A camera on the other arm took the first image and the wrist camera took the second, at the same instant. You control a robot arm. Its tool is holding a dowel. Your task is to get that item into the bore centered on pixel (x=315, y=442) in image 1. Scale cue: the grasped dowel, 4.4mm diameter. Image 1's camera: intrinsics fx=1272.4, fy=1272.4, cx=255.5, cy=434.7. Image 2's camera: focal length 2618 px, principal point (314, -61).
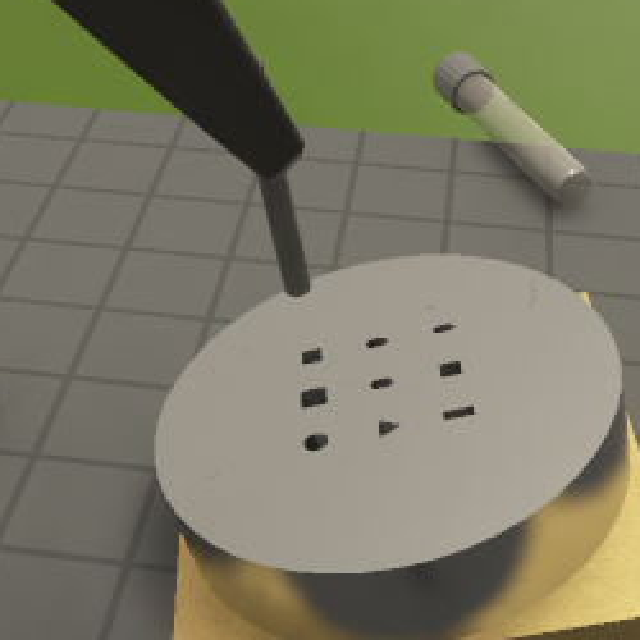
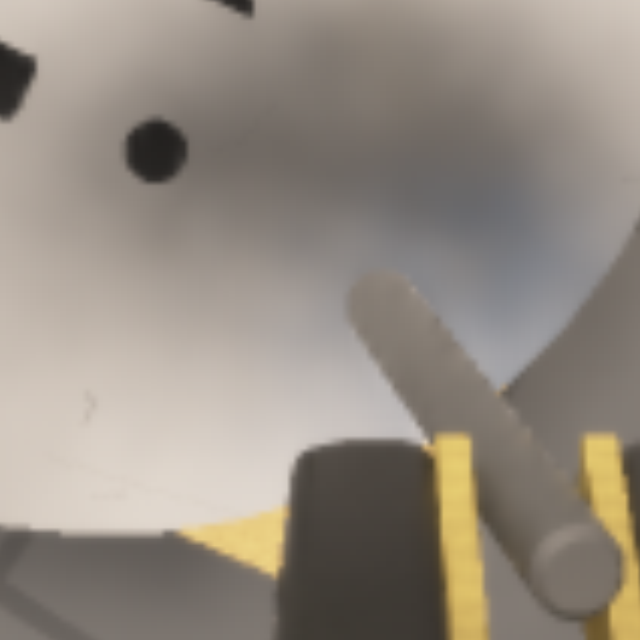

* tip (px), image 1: (298, 289)
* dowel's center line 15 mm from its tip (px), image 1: (282, 219)
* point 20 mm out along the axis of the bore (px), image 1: (290, 363)
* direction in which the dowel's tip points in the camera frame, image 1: [0.19, 0.64, 0.75]
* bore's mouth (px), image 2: (155, 151)
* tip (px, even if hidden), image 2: (380, 303)
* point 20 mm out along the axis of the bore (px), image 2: (144, 217)
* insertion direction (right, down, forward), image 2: [-0.02, -0.15, 0.99]
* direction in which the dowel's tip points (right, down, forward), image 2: [-0.18, -0.14, 0.97]
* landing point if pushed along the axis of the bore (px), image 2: (352, 137)
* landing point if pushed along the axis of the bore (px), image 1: (357, 481)

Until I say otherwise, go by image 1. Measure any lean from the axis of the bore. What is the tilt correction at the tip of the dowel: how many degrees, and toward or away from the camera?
9° toward the camera

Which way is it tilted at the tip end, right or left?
left

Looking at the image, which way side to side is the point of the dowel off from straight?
Left

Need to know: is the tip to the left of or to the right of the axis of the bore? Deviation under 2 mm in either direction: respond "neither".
right

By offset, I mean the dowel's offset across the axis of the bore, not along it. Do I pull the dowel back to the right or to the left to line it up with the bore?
left

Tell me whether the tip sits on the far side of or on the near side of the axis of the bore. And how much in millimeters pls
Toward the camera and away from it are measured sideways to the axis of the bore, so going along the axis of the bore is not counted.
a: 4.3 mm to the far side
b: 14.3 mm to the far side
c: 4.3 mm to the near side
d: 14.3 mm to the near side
d

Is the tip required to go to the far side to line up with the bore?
yes
